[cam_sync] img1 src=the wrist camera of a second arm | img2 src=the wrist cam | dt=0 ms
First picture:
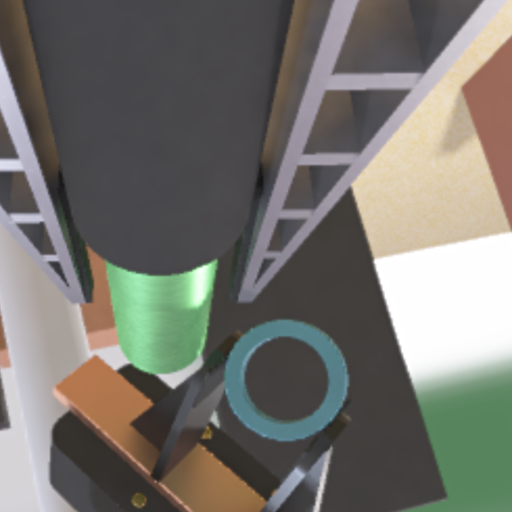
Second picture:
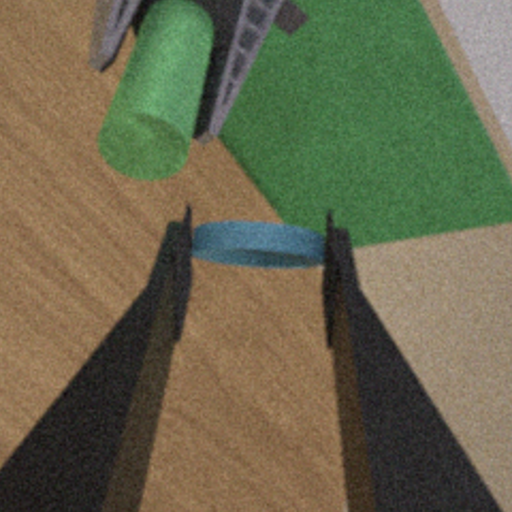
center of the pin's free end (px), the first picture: [161, 333]
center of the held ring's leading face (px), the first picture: [283, 380]
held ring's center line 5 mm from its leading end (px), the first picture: [286, 378]
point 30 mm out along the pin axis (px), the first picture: [162, 376]
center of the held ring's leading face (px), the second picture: [258, 234]
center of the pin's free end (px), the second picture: [142, 148]
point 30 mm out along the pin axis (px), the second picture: [110, 254]
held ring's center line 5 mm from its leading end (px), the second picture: [257, 256]
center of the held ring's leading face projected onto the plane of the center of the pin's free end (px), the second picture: [261, 197]
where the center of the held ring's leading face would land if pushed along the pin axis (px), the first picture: [291, 363]

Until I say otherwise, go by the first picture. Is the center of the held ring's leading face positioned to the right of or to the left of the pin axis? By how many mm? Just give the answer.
30.6 mm right

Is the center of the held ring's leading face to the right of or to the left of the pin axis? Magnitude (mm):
30.6 mm right

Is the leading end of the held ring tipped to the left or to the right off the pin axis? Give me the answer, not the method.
left

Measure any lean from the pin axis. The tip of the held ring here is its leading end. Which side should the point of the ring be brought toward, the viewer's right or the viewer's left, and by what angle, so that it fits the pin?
The viewer's right, 12.9°

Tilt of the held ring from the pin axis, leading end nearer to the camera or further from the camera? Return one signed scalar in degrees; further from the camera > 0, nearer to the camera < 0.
-28.0

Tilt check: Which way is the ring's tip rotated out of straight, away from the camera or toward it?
The tip is rotated 28.0° toward the camera.

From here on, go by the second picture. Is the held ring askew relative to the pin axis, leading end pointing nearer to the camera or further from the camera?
nearer

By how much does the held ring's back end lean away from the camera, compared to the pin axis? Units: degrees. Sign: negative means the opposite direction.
30.4

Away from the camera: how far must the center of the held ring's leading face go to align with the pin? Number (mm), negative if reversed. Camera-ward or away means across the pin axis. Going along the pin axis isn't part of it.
-9.5

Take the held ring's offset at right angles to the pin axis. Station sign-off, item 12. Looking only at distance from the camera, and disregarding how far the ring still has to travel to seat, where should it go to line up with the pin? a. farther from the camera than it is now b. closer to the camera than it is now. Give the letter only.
b
